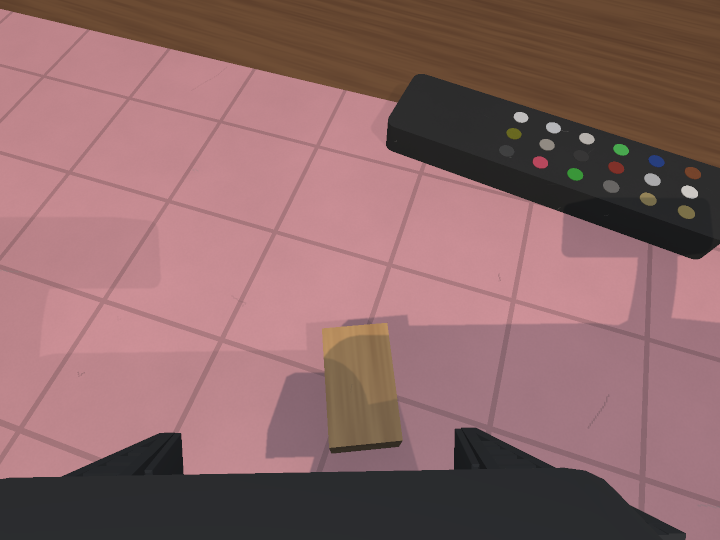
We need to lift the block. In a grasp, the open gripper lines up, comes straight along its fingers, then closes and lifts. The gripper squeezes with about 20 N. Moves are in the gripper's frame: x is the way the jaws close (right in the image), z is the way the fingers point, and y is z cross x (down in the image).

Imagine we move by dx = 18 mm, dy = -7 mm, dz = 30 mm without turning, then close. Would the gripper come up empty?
Yes

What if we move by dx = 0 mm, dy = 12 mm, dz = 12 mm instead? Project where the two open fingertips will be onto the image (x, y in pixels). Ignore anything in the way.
(200, 476) and (444, 472)

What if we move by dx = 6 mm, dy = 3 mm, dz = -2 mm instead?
(203, 473) and (476, 469)

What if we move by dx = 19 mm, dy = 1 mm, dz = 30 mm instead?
(270, 416) and (488, 412)

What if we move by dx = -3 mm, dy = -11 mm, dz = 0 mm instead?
(170, 424) and (443, 419)

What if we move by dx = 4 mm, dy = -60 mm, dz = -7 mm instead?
(177, 247) and (480, 244)

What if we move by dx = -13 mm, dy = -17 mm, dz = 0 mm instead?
(134, 404) and (409, 399)
